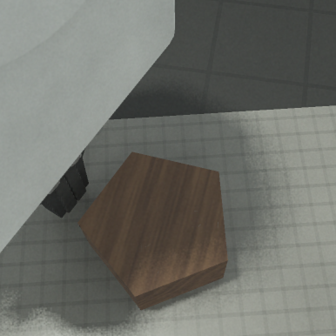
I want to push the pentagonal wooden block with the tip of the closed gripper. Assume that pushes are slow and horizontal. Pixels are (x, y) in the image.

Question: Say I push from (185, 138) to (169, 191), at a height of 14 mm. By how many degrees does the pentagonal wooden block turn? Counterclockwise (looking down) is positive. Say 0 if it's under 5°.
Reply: 0
